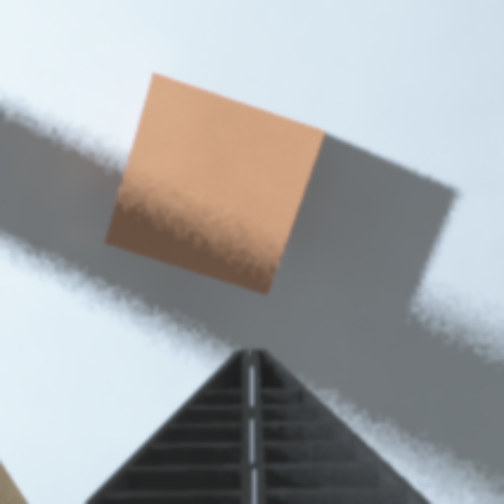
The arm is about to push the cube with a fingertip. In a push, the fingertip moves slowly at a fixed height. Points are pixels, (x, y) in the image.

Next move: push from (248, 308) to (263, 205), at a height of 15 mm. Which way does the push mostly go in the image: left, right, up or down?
up

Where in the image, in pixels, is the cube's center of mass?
(215, 179)

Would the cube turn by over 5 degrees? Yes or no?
Yes
